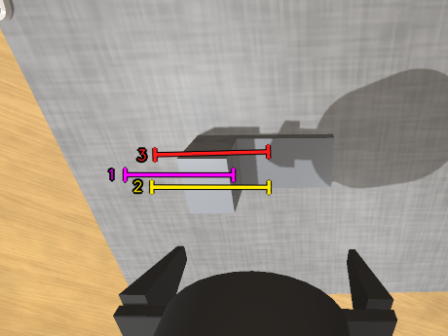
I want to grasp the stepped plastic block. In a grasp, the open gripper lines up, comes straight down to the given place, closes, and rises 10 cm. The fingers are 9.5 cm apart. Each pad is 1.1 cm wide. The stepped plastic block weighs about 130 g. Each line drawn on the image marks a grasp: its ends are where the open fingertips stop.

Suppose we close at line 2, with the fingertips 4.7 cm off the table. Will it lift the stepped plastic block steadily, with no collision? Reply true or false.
true
